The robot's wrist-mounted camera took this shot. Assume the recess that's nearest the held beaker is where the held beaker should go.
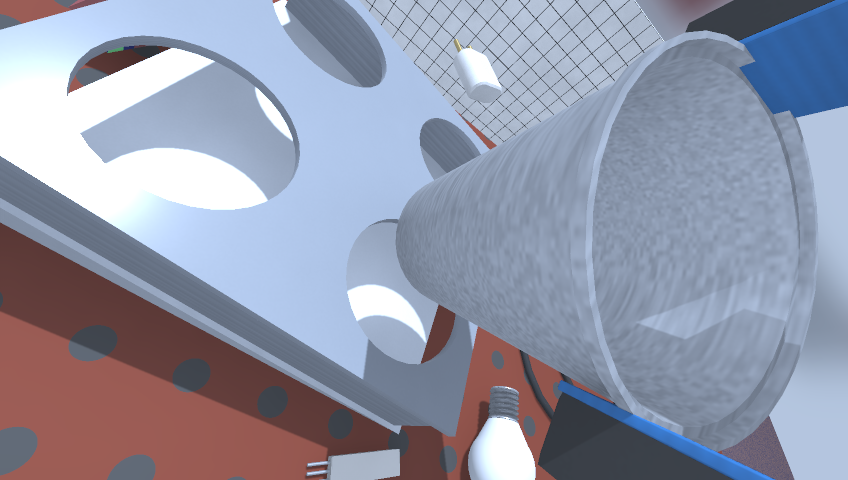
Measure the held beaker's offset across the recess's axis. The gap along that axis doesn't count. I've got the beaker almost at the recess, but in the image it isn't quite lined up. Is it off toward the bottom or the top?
top

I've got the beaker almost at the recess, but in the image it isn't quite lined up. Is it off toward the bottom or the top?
top

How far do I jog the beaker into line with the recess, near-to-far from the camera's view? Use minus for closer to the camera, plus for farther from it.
-7.3 mm

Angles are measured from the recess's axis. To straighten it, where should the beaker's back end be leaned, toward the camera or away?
It should be leaned away from the camera.

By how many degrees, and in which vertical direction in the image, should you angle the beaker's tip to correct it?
14° down

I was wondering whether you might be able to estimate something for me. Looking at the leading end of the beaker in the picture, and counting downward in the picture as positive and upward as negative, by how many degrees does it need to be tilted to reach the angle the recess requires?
+14°

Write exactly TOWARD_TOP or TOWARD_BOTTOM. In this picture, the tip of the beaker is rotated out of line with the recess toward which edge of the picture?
TOWARD_TOP
